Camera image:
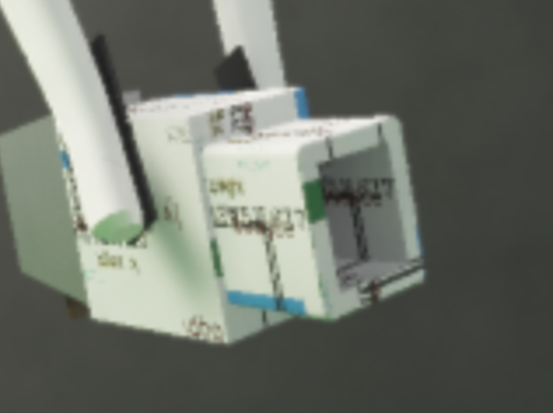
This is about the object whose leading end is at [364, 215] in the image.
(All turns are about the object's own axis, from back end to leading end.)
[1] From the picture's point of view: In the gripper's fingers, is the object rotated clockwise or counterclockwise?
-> Counterclockwise

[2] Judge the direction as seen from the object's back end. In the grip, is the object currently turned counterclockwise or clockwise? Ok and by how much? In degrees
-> 13.3° clockwise

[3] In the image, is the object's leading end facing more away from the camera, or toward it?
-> Toward

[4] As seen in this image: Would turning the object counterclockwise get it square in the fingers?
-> No

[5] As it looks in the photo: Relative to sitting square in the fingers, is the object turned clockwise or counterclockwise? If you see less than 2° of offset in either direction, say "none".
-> Counterclockwise
